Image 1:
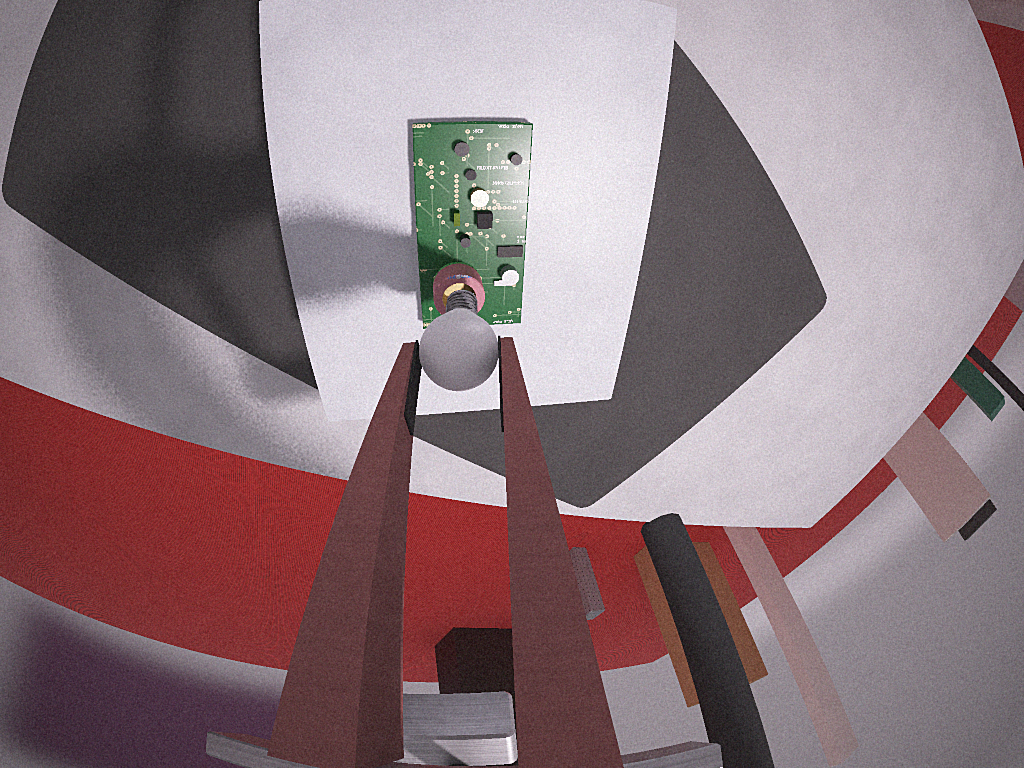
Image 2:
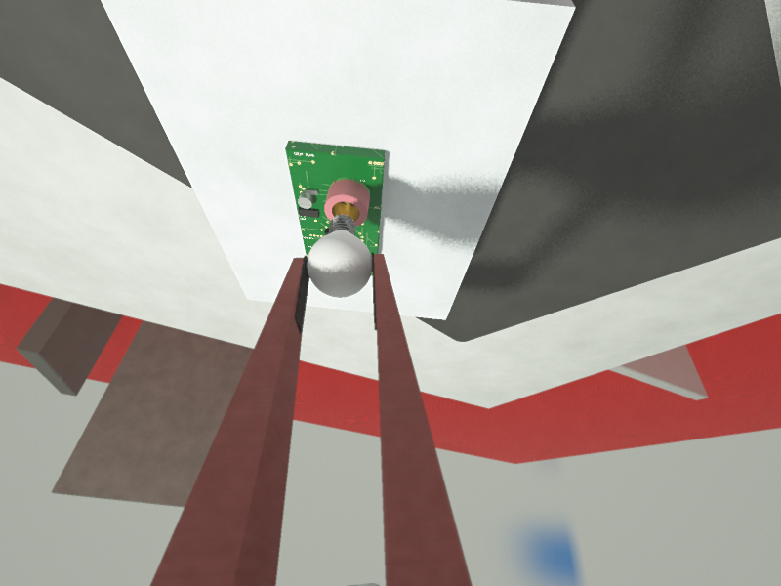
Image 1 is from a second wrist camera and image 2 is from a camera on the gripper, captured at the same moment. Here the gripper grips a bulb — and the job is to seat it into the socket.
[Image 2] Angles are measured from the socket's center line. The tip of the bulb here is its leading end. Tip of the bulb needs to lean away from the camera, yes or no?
No
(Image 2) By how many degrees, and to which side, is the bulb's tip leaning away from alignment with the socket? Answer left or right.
5 degrees, left
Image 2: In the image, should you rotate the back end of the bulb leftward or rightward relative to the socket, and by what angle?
Leftward, 5°
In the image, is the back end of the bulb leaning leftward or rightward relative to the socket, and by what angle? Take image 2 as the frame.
Rightward, 5°
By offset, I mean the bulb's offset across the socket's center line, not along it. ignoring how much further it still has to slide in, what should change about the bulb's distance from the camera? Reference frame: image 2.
make it closer
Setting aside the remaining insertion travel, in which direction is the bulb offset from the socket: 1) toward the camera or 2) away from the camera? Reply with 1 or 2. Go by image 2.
2
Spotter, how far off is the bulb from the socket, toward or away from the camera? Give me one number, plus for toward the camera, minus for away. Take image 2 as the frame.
-2.0 mm
